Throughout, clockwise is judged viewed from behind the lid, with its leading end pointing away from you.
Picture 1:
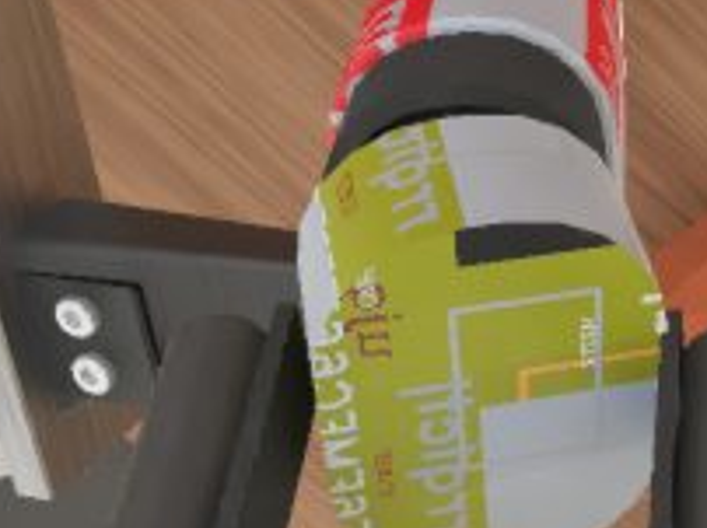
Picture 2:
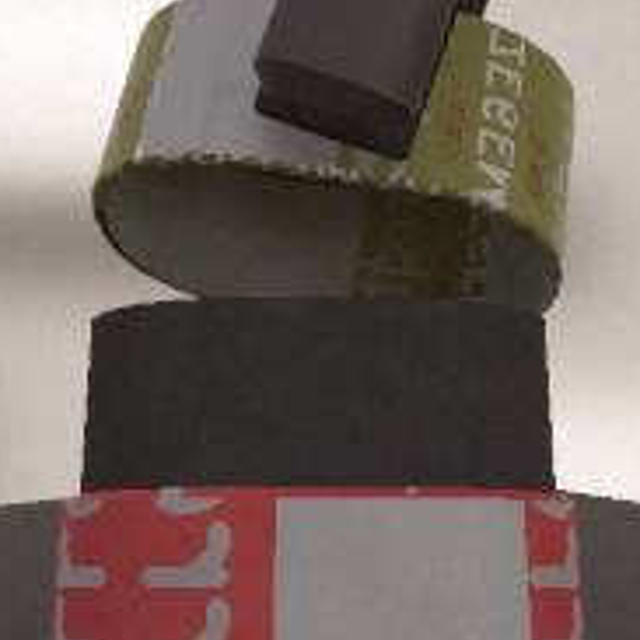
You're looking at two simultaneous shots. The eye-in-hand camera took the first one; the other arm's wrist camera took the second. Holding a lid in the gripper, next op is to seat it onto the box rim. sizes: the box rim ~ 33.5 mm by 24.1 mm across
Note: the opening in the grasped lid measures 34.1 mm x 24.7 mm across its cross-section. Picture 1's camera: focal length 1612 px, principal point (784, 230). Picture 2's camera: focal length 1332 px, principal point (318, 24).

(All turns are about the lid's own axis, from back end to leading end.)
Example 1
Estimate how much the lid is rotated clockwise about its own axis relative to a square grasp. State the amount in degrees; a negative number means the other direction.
2
